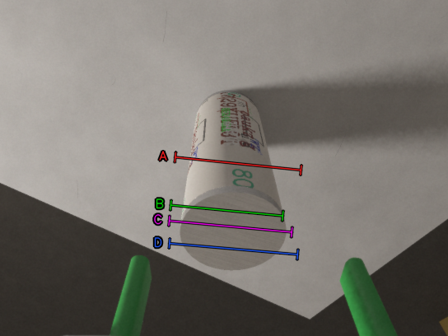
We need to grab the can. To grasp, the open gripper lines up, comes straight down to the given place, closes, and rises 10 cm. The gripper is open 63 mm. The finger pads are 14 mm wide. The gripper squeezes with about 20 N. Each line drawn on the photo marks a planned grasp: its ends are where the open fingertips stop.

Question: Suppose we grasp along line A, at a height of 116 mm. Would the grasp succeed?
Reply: No.
